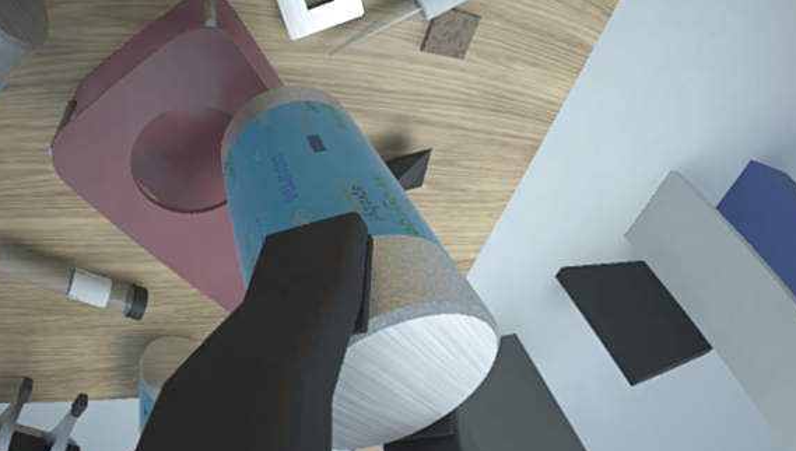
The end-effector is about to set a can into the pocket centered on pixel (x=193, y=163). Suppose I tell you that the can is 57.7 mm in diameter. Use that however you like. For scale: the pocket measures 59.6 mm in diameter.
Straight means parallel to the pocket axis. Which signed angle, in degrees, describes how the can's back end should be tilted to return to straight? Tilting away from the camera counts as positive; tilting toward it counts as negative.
+5°
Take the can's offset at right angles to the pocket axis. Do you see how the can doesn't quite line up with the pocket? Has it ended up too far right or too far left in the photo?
It's ended up too far right.
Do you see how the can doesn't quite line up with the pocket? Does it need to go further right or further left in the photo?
It needs to go further left.
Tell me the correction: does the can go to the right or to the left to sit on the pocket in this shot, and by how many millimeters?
To the left, 43.0 millimeters
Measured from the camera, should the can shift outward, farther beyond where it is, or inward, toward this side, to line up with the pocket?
Outward
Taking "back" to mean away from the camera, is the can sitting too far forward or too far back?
too far forward
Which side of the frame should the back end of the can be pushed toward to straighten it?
Left
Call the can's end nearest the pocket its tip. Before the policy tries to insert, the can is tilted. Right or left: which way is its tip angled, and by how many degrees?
Left, 2 degrees
